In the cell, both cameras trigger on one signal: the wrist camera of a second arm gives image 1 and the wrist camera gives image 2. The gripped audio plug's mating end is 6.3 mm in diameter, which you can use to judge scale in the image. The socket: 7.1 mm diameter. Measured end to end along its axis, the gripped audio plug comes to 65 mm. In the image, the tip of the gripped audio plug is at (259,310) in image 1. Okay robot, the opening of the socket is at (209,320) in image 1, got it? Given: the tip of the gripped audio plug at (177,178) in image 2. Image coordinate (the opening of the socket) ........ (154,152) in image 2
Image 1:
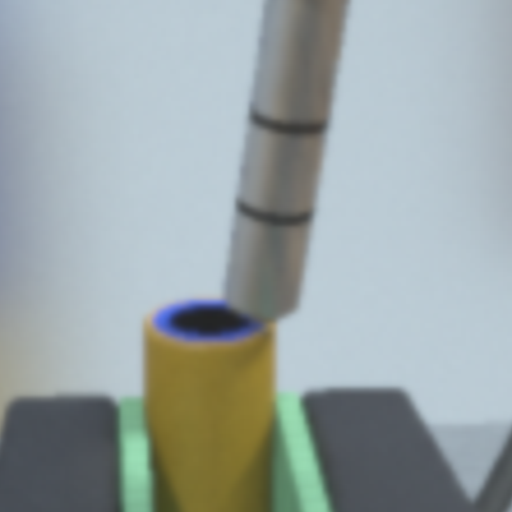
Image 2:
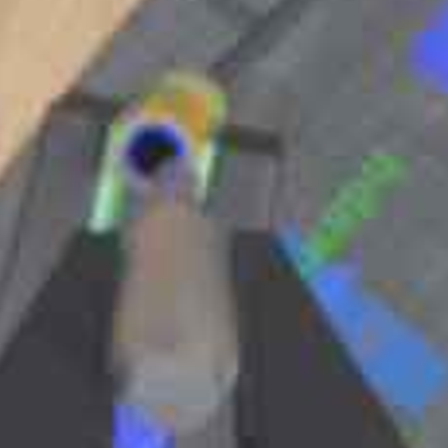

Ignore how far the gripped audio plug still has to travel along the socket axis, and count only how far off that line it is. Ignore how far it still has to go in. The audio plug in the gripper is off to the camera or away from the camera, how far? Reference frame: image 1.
To the camera, 2 mm.

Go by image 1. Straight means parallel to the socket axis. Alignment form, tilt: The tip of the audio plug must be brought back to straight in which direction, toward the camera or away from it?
The tip must be brought back 4° toward the camera.

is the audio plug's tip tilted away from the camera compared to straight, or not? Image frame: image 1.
yes

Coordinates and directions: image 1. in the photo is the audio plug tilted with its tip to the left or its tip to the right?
left

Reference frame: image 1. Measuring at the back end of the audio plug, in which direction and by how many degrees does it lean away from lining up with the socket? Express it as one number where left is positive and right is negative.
-7°
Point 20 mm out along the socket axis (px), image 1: (209,87)
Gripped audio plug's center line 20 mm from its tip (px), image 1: (295,78)
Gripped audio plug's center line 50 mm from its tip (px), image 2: (174,325)
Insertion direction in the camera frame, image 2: [0.11, -0.23, 0.97]
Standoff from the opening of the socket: 2 mm
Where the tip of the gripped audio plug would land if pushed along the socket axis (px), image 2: (178,175)
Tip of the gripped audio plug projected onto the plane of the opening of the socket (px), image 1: (259,330)
